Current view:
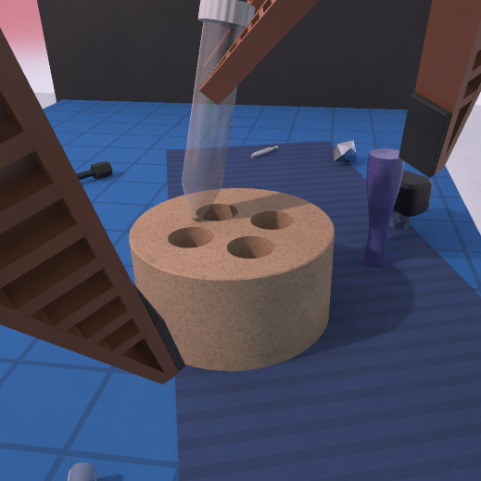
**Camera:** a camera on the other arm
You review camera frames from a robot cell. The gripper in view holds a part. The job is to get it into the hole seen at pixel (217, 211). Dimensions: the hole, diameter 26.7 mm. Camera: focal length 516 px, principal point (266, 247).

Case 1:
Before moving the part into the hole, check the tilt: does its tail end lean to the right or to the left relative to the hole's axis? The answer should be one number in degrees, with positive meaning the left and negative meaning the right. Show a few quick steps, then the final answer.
Tip at (196, 219)
50 mm back along its center line: (208, 138)
If it were straight, that would be at (190, 140)
The difference has a component of 17.8 px to the right
At about 1.74 px/mm, that's 17.8 / 1.74 = 10.2 mm
Its tail end leans asin(10.2 / 50) = 12° that way, so its tip points to the left
Final answer: -12
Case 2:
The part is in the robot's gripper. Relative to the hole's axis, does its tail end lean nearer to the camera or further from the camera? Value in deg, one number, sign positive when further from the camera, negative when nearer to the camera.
+11
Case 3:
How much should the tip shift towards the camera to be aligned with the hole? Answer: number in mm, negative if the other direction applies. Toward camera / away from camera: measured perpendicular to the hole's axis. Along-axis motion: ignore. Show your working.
Tip at (196, 219), hole at (217, 211)
Gap along the axis ≈ 1.0 mm
Pushed straight in, it lands at (196, 220)
Its miss has a component of 7.8 px nearer to the camera
Scale that way ≈ 0.67 px/mm
Offset = 7.8 / 0.67 = 11.6 mm
Final answer: -11.6
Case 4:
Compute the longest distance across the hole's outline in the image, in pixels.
42 px
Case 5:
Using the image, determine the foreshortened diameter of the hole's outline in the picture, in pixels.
17 px
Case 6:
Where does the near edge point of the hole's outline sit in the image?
(218, 220)
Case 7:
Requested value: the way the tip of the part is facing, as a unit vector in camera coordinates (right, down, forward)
[-0.18, 0.94, 0.28]
